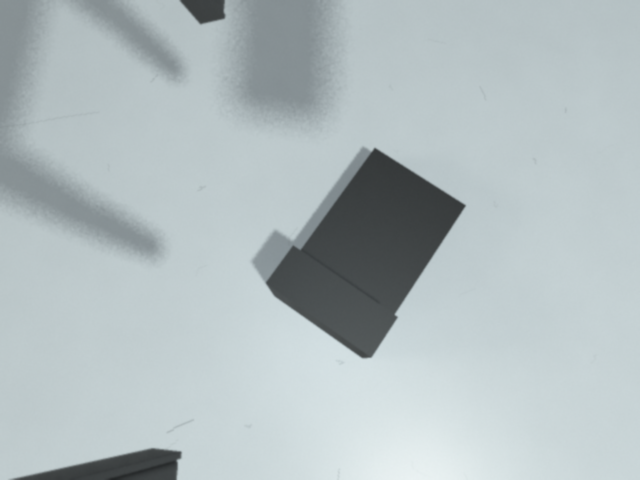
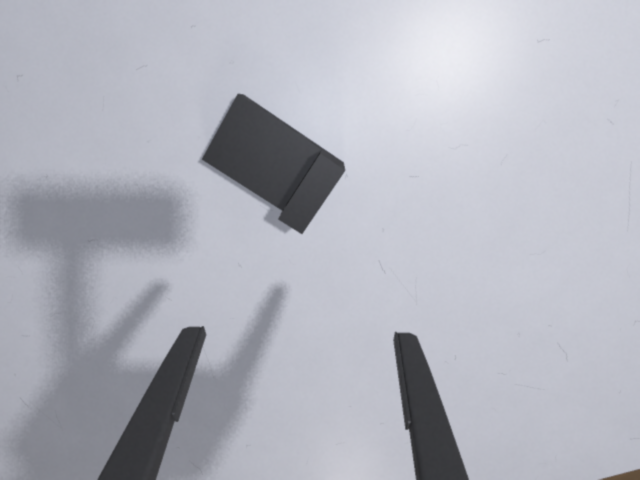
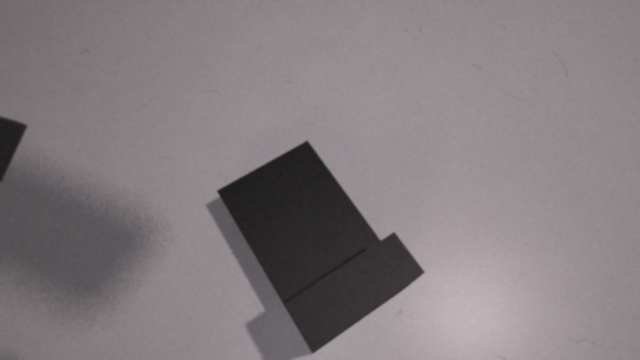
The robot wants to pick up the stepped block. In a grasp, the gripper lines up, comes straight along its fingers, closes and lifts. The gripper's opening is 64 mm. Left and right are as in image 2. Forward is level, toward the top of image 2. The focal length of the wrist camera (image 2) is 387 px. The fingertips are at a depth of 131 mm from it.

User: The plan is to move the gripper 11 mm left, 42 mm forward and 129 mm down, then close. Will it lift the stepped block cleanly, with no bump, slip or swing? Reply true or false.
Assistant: true
